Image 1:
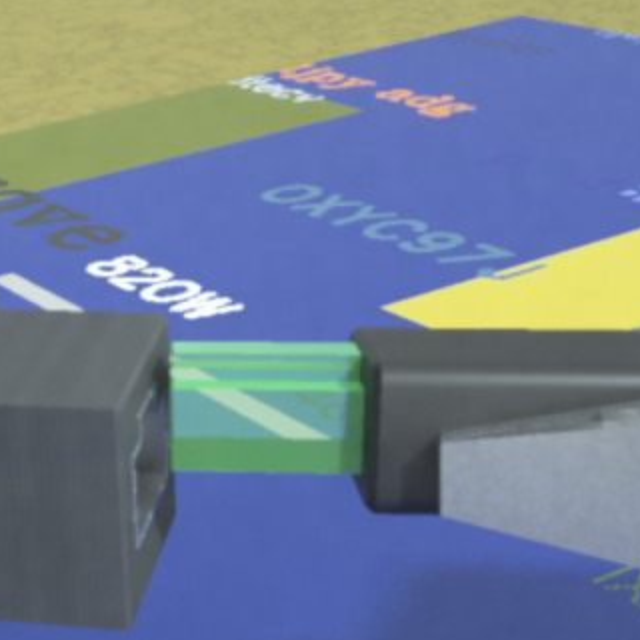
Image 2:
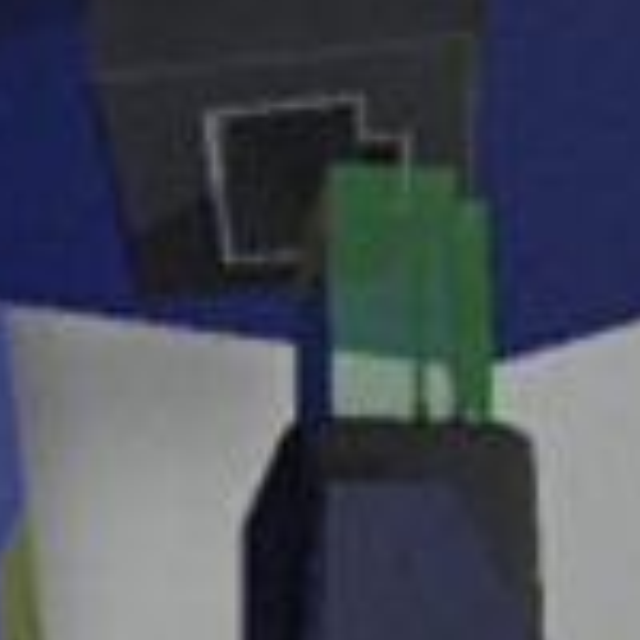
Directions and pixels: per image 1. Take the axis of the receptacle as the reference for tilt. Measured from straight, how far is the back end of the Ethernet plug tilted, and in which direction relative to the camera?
11°, away from the camera

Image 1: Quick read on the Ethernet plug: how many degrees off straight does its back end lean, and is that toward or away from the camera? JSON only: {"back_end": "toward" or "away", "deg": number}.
{"back_end": "away", "deg": 11}

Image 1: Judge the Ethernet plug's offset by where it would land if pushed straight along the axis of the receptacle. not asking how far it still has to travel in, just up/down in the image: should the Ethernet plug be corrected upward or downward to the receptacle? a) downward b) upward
a

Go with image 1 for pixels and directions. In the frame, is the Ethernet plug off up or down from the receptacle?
up

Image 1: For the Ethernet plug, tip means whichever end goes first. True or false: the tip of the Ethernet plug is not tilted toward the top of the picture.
True

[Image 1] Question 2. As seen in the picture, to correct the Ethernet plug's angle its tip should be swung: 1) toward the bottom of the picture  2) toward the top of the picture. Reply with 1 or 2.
2
